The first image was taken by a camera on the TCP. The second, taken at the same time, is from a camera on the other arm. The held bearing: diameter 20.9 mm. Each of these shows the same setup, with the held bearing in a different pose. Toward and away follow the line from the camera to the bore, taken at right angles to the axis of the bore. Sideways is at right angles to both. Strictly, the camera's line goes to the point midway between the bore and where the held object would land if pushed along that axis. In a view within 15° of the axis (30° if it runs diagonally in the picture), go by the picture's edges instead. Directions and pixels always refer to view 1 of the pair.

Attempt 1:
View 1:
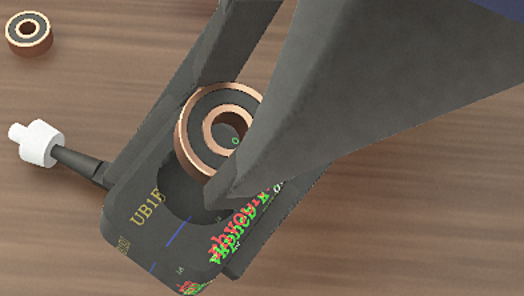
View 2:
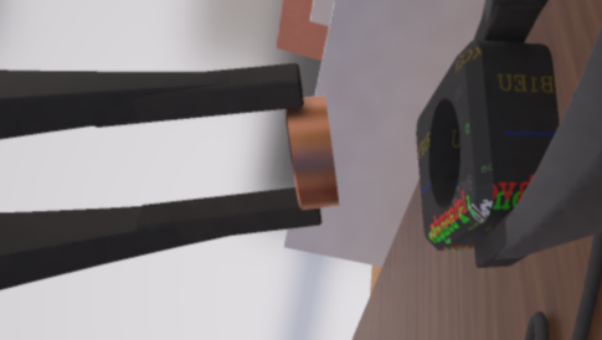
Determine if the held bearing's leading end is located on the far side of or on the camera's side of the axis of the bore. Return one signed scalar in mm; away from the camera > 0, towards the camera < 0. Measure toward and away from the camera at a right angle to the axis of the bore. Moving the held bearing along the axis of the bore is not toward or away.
0.2
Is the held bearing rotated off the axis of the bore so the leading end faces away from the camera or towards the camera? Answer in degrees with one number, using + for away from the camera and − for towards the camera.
9
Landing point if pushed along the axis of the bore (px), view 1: [199, 181]
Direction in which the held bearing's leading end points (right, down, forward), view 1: [-0.12, 0.10, 0.99]

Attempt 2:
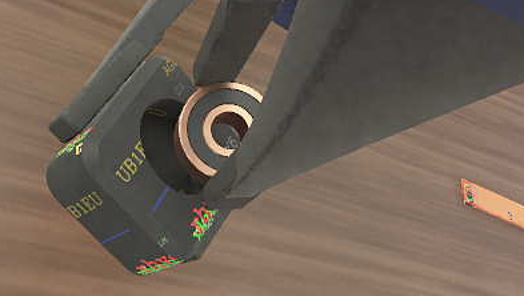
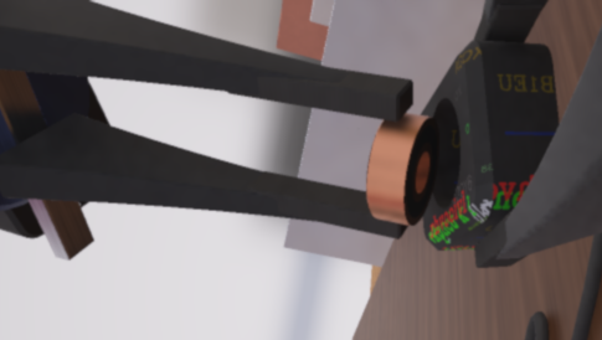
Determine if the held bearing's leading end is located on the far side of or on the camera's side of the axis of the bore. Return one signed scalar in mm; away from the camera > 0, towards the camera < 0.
5.7
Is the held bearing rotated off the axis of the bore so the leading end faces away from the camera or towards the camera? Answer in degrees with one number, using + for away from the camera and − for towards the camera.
32
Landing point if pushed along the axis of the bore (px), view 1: [203, 151]
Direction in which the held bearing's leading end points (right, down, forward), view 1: [-0.12, 0.10, 0.99]

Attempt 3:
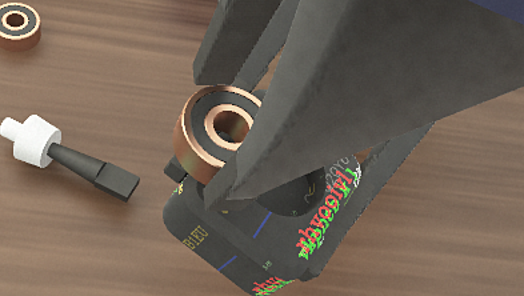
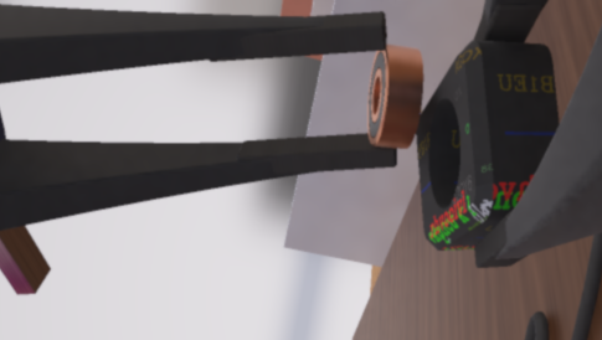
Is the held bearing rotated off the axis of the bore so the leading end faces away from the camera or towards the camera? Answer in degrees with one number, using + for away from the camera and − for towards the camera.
-1
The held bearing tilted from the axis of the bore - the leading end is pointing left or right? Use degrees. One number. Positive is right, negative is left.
5
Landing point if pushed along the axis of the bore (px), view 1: [212, 154]
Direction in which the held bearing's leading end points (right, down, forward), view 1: [-0.24, 0.36, 0.90]

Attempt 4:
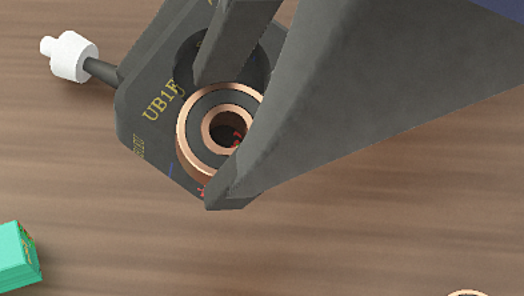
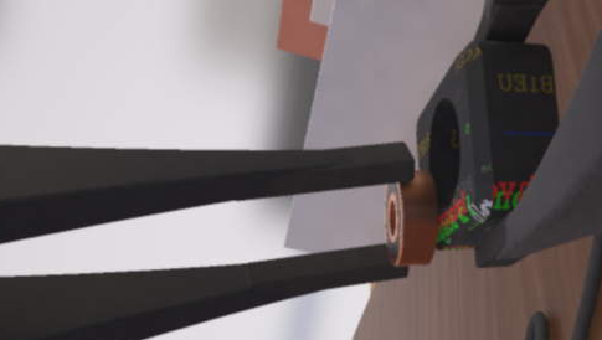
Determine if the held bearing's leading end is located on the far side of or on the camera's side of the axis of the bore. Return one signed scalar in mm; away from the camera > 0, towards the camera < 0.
-15.7
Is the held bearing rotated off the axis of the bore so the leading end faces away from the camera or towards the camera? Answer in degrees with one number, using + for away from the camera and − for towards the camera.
1
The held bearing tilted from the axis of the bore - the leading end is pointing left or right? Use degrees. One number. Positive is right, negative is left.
1
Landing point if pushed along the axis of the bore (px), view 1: [223, 144]
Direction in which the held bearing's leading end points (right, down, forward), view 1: [-0.02, 0.16, 0.99]

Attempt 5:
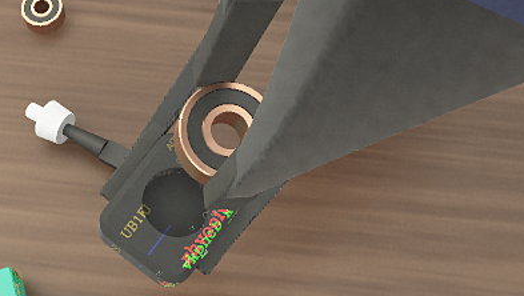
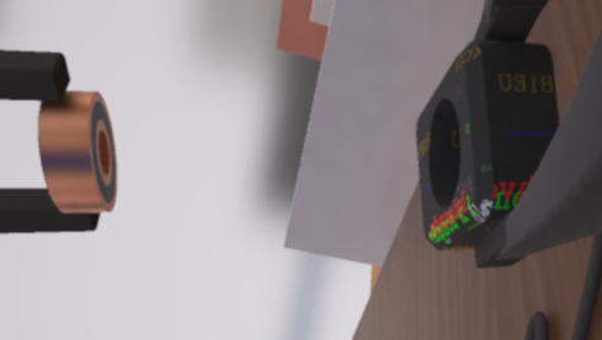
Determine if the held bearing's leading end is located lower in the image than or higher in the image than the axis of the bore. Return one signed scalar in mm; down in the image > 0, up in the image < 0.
0.0
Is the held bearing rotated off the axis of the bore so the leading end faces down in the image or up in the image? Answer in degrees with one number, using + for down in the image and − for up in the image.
0
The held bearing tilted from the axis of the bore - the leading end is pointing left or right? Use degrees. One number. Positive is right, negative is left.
0
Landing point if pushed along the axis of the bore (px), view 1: [177, 202]
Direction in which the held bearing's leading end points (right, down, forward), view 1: [-0.12, 0.10, 0.99]
